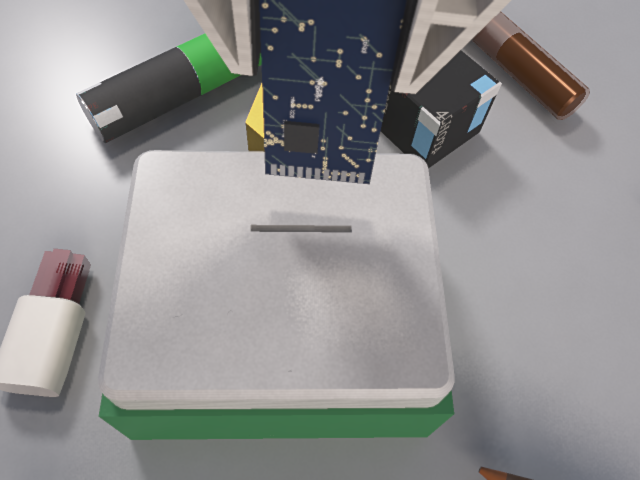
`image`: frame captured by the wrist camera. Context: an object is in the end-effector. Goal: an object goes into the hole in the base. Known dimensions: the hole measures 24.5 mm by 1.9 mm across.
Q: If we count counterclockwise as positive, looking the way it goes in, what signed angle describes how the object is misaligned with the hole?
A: -6°
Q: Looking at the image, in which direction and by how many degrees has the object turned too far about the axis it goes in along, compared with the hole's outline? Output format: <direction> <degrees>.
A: clockwise 6
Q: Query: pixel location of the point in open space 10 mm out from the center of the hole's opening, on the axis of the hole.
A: (302, 207)
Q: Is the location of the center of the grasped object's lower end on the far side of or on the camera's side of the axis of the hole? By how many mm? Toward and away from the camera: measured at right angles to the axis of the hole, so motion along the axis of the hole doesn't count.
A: Far side, 7.2 mm
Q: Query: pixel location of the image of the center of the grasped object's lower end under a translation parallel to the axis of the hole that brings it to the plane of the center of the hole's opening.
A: (315, 203)
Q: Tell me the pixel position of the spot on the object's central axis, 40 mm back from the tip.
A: (329, 31)
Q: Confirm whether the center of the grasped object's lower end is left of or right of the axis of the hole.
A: Right
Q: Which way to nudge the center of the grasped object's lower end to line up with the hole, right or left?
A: Left
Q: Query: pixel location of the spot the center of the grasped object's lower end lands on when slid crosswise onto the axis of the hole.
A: (302, 203)
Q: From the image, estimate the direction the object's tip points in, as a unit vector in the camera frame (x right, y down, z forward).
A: [-0.06, 0.56, 0.82]
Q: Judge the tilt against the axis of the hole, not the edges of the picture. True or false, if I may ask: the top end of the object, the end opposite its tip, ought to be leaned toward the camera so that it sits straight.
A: True
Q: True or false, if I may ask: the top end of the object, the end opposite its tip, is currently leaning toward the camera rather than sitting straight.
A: False
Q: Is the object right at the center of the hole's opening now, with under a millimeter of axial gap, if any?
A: No
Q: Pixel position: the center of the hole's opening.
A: (301, 228)
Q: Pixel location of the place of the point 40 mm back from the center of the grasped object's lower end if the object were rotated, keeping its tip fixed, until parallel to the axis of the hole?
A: (327, 46)
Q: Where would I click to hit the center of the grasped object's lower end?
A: (317, 177)
